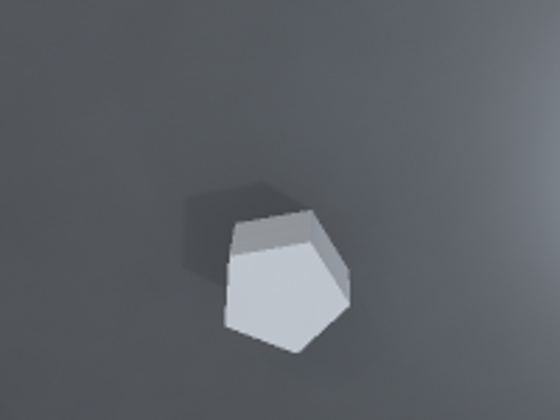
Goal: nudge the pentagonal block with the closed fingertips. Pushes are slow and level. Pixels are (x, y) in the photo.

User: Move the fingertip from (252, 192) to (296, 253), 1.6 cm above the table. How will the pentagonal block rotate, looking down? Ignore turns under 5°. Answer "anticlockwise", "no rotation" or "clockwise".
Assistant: clockwise
